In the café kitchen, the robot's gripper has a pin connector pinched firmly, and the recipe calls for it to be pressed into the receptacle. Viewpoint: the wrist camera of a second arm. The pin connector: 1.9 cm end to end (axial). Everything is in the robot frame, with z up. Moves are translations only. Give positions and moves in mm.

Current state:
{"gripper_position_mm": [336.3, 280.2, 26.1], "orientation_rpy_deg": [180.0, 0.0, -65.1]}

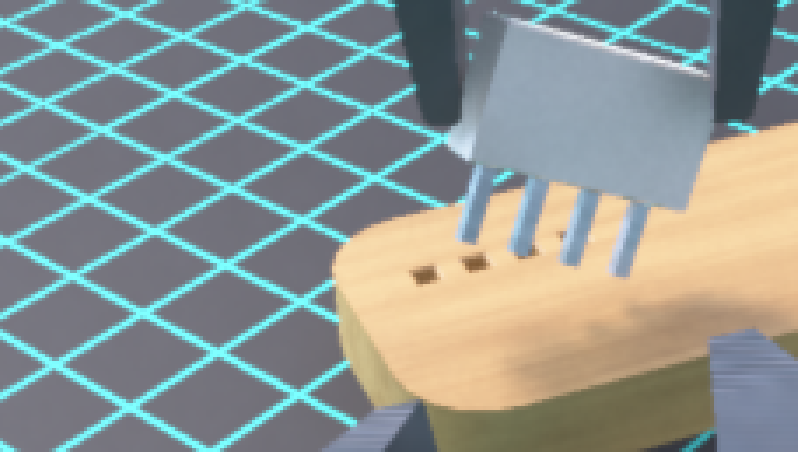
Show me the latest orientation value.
[180.0, 0.0, -65.1]
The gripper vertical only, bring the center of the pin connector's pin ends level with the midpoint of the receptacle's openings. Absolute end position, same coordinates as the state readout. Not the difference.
[336.3, 280.2, 20.5]
